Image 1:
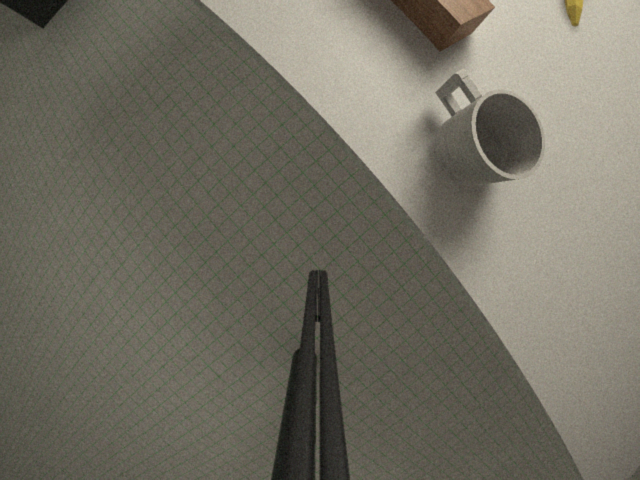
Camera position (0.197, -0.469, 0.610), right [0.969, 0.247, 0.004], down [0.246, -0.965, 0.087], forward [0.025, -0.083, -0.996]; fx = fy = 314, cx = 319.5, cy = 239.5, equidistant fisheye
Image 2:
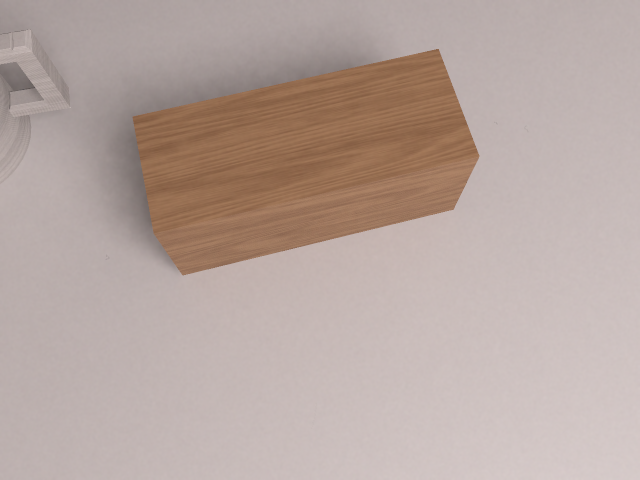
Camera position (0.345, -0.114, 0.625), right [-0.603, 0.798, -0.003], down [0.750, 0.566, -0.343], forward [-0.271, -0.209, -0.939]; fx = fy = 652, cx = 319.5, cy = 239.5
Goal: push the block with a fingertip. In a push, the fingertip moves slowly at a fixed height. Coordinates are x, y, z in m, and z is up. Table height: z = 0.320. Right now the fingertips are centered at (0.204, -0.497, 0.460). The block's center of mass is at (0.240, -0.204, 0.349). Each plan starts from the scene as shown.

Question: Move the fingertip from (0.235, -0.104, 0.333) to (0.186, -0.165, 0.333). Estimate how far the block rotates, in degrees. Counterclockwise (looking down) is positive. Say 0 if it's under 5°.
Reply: 34

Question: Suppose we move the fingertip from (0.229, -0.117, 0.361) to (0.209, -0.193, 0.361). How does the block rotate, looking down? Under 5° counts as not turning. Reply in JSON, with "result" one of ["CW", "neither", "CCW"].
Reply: {"result": "CCW"}

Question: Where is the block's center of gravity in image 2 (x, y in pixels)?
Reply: (305, 166)

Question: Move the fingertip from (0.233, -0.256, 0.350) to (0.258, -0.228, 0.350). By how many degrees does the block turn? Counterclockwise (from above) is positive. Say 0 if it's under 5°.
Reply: 15

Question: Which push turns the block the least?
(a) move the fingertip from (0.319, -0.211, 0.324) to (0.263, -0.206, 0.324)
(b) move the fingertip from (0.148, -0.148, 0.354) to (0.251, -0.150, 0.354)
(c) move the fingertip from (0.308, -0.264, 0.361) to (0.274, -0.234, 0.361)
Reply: (c)

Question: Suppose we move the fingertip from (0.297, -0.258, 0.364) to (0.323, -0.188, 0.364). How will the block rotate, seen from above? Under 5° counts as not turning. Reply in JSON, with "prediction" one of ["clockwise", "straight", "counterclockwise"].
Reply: {"prediction": "counterclockwise"}

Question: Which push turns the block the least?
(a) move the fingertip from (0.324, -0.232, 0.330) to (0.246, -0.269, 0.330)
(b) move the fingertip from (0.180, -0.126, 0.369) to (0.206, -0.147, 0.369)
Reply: (b)

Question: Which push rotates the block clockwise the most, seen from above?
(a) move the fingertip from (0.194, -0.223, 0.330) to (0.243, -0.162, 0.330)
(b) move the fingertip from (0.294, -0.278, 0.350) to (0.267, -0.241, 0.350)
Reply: (a)
